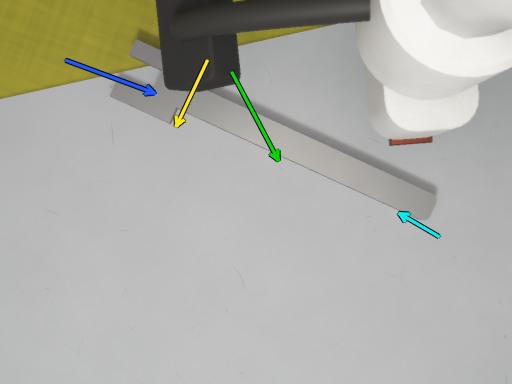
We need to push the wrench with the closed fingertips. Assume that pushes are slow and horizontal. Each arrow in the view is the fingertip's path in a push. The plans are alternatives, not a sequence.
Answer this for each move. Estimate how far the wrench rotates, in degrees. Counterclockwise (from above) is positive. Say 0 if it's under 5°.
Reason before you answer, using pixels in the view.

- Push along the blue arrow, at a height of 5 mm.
Center of mass: [263, 132]
Path: [66, 60] to [154, 92]
The line of the push goes through the center of mass.
That leaves almost no lever to turn it.
Answer: 0

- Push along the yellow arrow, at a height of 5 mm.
Center of mass: [263, 132]
Path: [207, 60] to [176, 125]
Looking along the push, its line passes 60 mm right of the center of mass.
Pushing on the right turns it counterclockwise.
Answer: 17
